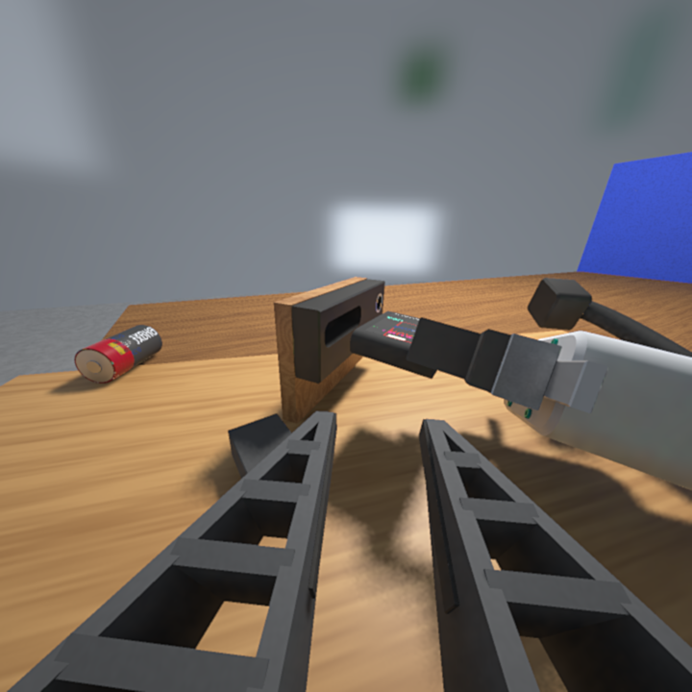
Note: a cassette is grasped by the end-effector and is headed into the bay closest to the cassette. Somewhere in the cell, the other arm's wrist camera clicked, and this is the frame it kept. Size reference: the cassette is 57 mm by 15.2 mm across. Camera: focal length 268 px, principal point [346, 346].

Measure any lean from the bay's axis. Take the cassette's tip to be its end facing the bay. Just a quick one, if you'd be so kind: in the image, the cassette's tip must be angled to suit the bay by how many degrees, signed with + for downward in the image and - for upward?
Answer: +5.1°
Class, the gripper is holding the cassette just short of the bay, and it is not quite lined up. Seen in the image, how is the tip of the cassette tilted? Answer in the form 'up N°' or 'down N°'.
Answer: up 5.1°
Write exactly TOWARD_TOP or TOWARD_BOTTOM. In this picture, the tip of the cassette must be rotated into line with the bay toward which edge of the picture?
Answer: TOWARD_BOTTOM
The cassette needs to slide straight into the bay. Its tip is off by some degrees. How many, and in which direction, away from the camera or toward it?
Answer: 4.6 degrees, away from the camera.
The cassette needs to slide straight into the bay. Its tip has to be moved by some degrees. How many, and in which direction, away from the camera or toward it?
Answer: 4.6 degrees, toward the camera.
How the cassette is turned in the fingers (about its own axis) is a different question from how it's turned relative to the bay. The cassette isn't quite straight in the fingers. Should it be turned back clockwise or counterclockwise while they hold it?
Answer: It should be turned back clockwise, 24.8 degrees.
